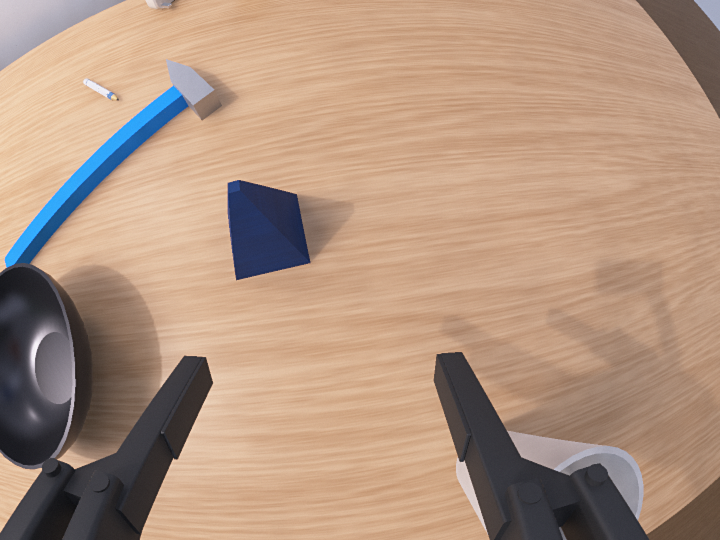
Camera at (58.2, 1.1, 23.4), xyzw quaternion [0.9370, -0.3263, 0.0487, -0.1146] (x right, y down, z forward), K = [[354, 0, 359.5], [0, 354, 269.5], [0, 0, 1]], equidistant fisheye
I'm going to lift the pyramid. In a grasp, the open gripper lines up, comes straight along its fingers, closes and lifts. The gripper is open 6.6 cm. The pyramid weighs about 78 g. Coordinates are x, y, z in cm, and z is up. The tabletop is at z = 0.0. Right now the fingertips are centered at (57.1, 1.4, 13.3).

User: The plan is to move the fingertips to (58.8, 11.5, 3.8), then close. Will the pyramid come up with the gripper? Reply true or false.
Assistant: true

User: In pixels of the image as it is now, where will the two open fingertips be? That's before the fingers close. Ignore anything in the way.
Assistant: (209, 216) and (310, 211)
